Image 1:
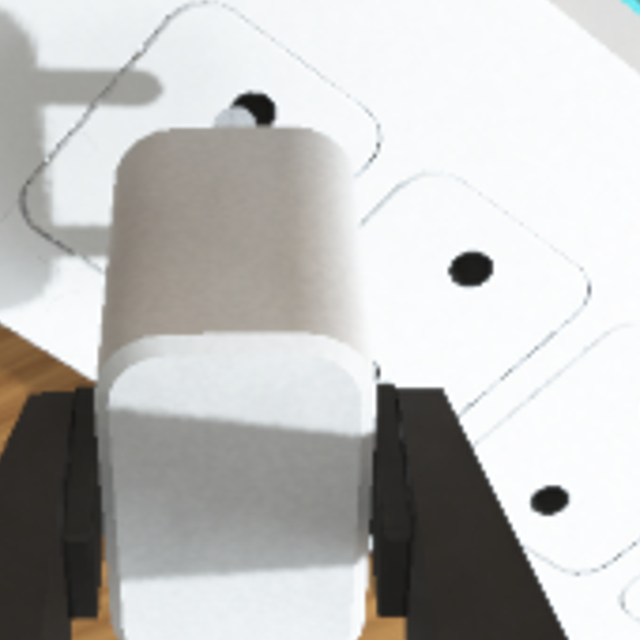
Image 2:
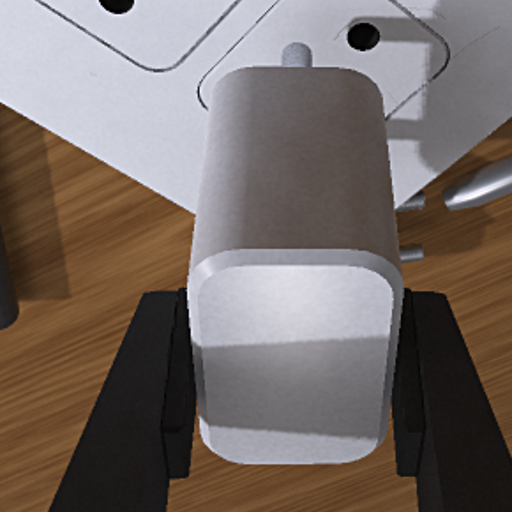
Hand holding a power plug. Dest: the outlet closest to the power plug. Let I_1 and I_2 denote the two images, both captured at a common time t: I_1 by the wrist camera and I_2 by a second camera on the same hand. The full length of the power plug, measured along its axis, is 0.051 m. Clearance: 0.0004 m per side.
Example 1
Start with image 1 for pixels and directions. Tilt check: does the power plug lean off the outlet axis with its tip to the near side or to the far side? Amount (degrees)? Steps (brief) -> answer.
Tip at (234, 202)
50 mm back along its center line: (236, 519)
If it were straight, that would be at (236, 519)
The difference has a component of 0.0 px to the near side
At about 8.75 px/mm, that's 0.0 / 8.75 = 0.0 mm
Its back end leans asin(0.0 / 50) = 0° that way
Answer: 0°
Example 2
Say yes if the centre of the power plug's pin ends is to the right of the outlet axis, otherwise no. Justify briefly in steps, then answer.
Tip at (234, 202), outlet at (197, 172)
Gap along the axis ≈ 7.0 mm
Pushed straight in, it lands at (234, 167)
Its miss has a component of 37.2 px right
Scale that way ≈ 9.16 px/mm
Offset = 37.2 / 9.16 = 4.1 mm
Answer: yes
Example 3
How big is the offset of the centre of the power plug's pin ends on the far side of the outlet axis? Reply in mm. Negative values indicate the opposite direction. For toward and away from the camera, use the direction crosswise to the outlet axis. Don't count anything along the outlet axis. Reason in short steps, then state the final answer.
Image 1: tip at (234, 202), outlet at (197, 172)
Image 2: tip at (296, 105), outlet at (322, 75)
Let g be the gap along the axis, d the offset away from image 1's camera, and s the offset to the right in image 1
s ≈ 4.1 mm
In image 1 it looks 3.0 mm out along the axis: 0.52 g + 0.86 d - 0.02 s = 3.0
In image 2 it looks 4.4 mm out along the axis: 0.58 g - 0.82 d - 0.06 s = 4.4
Solving: g = 7.1 mm, d = -0.7 mm
Answer: -0.7
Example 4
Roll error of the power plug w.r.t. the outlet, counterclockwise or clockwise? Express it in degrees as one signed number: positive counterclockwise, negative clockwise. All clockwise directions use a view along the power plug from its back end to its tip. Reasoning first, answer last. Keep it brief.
Across its tip, its midline runs from (215, 202) to (254, 202)
Matched to the outlet, that would run from (219, 191) to (250, 212)
So it's rolled about 40° counterclockwise
Answer: 40
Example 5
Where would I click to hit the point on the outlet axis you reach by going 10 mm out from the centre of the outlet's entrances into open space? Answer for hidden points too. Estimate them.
(196, 222)
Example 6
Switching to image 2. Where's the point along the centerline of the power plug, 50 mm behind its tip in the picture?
(295, 371)
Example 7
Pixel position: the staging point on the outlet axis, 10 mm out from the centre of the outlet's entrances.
(323, 114)
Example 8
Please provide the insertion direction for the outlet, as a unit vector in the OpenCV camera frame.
[-0.04, -0.64, 0.76]
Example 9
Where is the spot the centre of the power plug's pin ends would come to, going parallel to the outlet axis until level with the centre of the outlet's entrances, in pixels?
(296, 78)
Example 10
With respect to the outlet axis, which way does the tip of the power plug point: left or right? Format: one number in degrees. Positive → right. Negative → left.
0
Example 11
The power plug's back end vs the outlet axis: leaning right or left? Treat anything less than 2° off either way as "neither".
neither
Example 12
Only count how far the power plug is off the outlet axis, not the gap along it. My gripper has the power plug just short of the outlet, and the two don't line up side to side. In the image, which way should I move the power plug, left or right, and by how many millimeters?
Right, 4.1 mm
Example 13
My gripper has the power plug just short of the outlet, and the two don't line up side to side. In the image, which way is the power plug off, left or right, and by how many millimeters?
Left, 4.1 mm
